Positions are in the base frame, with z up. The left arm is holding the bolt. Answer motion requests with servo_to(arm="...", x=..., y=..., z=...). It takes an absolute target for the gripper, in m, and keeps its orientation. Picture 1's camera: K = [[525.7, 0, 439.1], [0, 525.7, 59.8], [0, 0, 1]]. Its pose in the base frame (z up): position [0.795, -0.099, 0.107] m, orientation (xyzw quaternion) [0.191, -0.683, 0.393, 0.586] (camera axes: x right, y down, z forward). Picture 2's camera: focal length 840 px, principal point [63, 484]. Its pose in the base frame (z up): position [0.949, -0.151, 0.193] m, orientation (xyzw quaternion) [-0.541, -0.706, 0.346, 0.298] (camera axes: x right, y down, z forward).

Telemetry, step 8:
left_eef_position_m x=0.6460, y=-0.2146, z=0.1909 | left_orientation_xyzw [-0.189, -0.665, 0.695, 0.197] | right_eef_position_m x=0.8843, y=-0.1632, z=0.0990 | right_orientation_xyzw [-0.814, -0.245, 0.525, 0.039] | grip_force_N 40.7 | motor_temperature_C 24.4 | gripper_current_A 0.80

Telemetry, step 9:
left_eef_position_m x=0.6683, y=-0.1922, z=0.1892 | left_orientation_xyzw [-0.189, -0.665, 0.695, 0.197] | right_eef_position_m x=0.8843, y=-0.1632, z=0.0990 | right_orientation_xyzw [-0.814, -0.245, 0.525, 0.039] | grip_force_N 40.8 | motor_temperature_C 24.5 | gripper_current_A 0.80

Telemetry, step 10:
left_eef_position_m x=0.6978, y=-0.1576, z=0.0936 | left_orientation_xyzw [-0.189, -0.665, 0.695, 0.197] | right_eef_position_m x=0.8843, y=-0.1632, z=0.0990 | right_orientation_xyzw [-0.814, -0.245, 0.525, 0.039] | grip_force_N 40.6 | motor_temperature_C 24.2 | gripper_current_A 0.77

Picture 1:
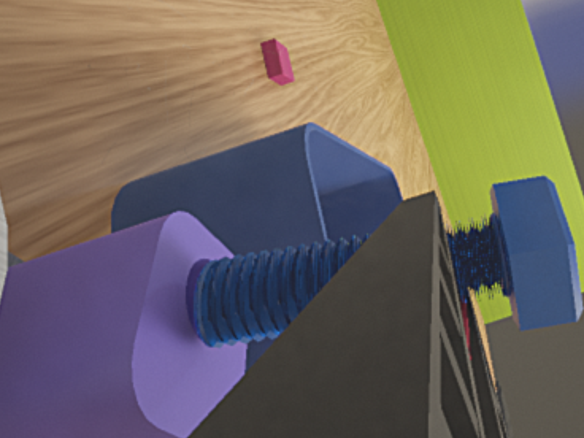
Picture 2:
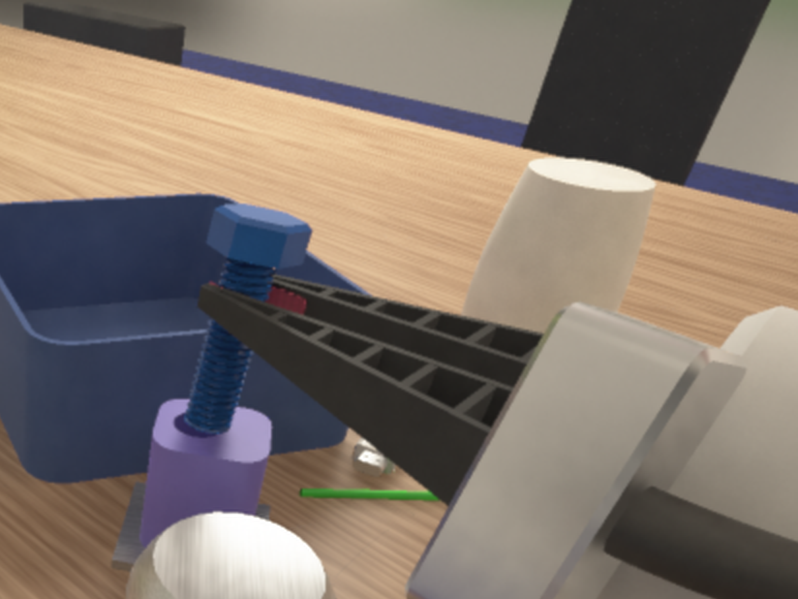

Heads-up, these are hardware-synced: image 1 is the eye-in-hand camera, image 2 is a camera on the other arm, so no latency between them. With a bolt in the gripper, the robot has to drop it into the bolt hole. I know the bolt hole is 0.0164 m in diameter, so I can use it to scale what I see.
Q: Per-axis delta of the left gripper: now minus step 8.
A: x=0.0518, y=0.0570, z=-0.0973

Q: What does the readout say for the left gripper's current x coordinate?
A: 0.6978

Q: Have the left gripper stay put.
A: servo_to(arm="left", x=0.6978, y=-0.1576, z=0.0936)
